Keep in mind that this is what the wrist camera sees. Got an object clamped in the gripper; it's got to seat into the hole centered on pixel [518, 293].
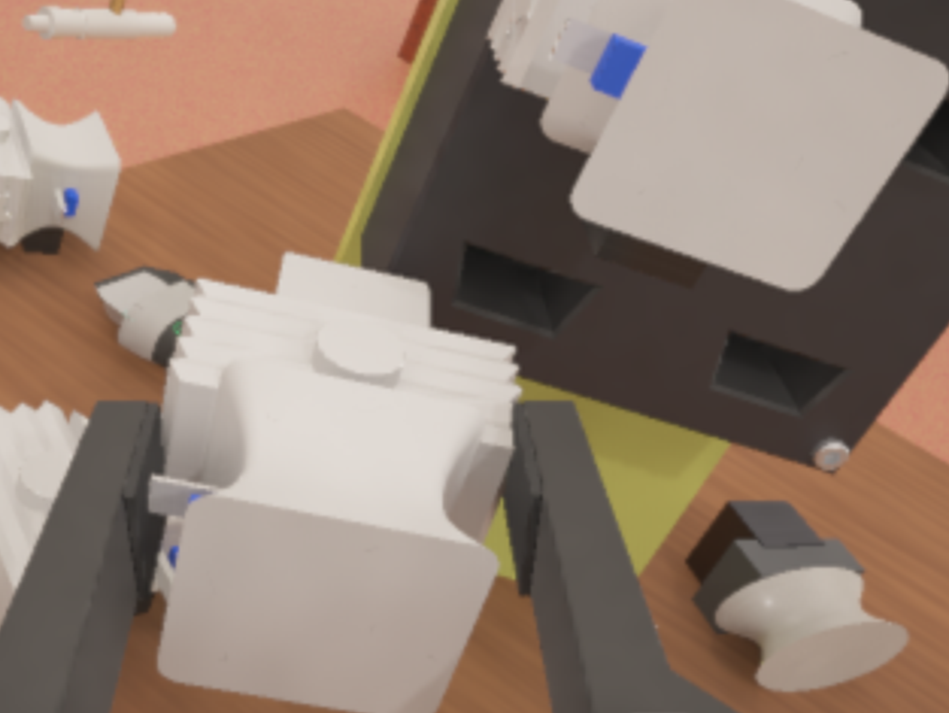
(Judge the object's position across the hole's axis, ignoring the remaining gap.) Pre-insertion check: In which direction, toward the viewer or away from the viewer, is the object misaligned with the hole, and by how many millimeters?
Toward the viewer, 8.1 mm

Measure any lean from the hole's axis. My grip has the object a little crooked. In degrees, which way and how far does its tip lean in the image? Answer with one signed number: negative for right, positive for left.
-3°

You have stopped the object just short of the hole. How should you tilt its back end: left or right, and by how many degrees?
Right, 3°

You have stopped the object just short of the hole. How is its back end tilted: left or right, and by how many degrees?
Left, 3°

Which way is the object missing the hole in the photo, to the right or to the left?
It's missing it to the left.

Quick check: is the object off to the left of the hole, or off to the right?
It's off to the left.

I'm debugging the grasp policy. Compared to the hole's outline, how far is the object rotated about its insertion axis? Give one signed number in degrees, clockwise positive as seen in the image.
-7°

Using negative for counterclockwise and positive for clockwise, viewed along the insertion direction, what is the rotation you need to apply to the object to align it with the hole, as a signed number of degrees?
+7°

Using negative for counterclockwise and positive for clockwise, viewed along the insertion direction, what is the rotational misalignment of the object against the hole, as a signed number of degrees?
-7°
